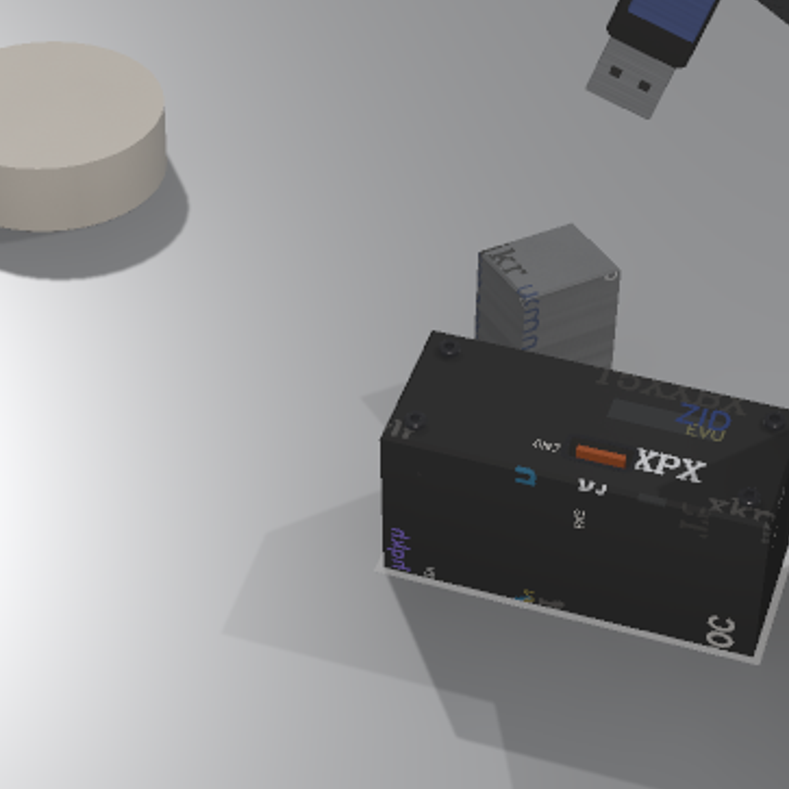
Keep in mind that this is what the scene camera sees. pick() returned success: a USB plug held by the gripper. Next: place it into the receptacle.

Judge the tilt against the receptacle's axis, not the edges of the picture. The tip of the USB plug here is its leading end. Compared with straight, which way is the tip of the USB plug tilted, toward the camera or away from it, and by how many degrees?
Toward the camera, 5.1°
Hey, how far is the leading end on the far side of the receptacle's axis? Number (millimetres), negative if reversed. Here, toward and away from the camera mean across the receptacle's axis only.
0.9
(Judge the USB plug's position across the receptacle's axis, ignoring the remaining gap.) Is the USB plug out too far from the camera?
Yes
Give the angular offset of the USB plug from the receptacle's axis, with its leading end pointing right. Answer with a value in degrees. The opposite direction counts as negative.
-20.0
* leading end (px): (619, 99)
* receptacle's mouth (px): (600, 453)
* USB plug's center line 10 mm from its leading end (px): (643, 52)
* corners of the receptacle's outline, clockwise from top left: (572, 436), (635, 451), (628, 469), (564, 454)
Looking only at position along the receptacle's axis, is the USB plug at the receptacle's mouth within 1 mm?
no
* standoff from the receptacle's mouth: 84.4 mm
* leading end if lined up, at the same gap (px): (621, 102)
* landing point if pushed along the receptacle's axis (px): (598, 449)
